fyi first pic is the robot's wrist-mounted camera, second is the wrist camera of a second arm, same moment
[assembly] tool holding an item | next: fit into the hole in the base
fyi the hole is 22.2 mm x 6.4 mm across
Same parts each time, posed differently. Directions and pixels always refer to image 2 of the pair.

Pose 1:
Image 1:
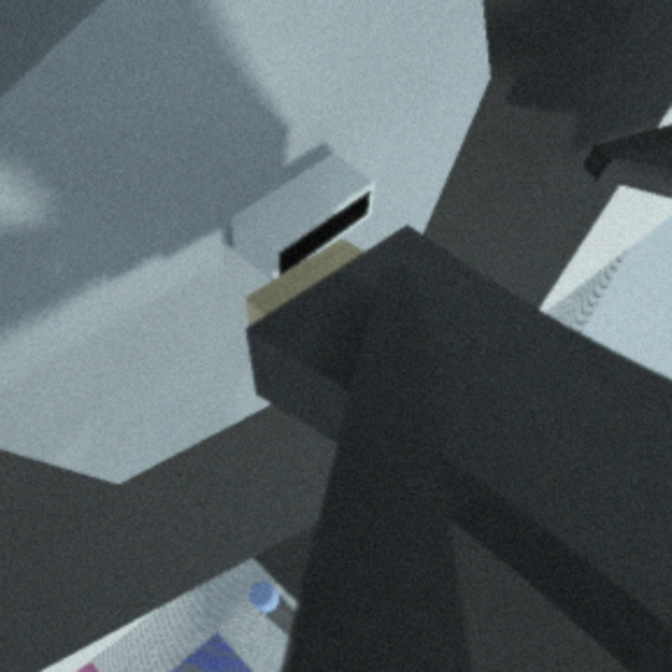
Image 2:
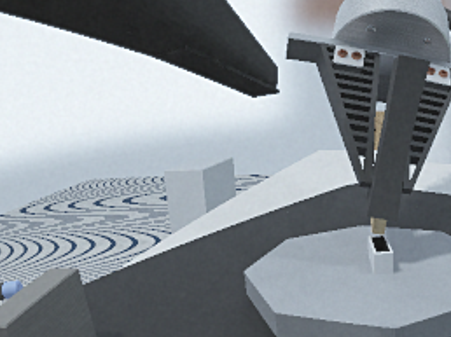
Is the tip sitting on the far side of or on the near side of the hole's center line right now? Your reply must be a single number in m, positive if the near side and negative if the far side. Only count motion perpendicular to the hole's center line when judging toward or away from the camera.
-0.0113
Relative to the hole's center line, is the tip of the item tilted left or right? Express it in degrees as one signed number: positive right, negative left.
-11
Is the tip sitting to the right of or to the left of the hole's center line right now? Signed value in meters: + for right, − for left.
-0.0014
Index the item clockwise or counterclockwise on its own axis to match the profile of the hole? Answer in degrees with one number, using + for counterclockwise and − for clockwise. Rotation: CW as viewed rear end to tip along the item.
5

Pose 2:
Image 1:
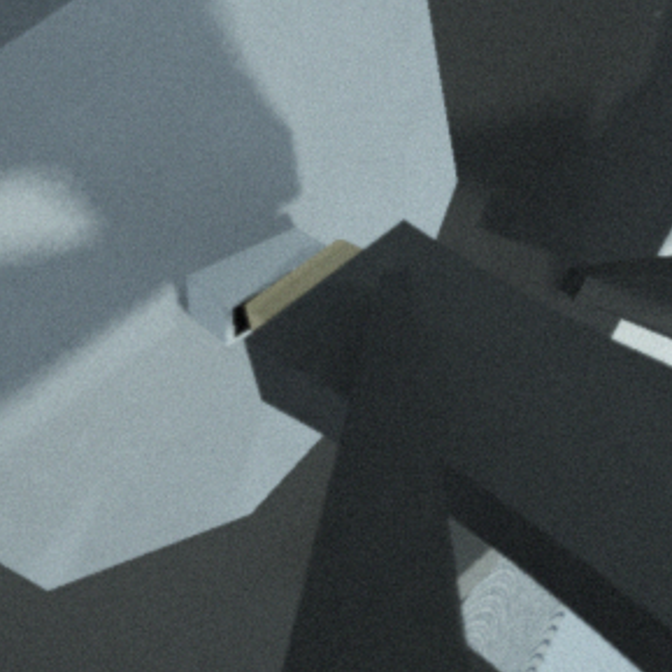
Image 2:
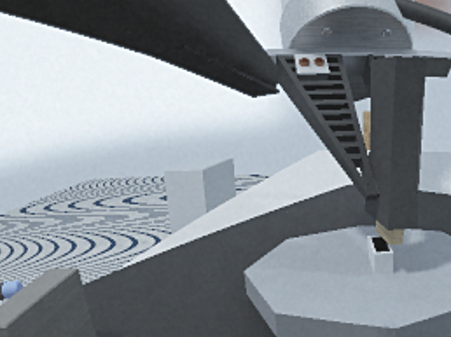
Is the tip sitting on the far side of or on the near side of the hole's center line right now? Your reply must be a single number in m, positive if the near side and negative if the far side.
-0.0005
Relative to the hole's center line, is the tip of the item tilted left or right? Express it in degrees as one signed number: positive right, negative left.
-2
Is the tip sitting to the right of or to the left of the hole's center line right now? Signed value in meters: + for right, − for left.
0.0041
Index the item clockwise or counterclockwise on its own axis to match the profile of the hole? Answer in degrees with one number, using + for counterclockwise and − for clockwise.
-11

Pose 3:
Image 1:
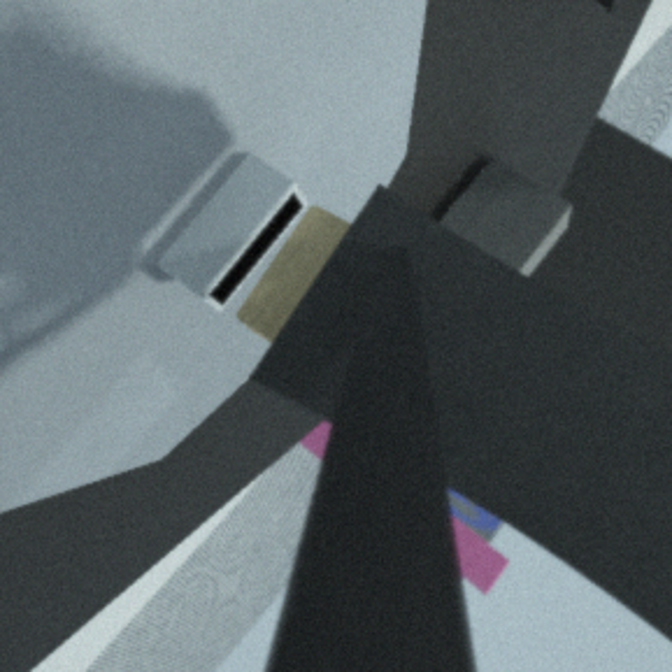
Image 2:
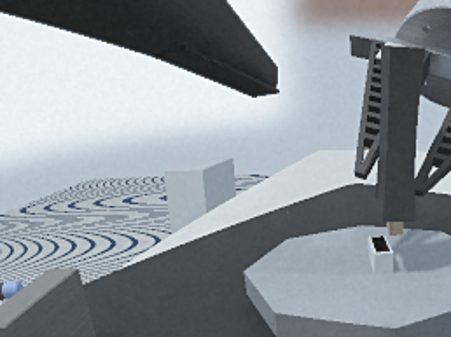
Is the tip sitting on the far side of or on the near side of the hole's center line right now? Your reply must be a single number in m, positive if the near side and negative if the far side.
-0.0016
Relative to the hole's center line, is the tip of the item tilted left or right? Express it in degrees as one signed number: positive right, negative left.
-2
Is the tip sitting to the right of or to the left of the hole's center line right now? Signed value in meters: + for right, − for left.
0.0061
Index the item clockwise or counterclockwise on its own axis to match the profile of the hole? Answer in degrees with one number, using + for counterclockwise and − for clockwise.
1

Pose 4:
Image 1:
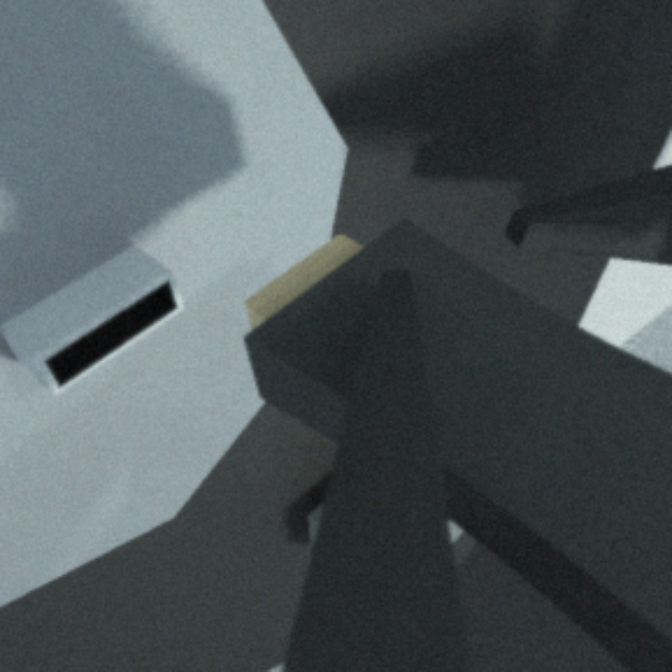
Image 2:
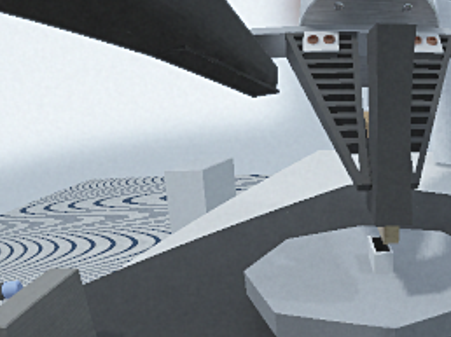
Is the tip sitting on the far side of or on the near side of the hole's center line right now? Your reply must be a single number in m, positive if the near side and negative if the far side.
0.0262
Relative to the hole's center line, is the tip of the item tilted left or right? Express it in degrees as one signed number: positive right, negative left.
0
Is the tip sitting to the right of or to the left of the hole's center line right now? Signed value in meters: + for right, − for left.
0.0033
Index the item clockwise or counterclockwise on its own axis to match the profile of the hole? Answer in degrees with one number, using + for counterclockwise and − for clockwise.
0
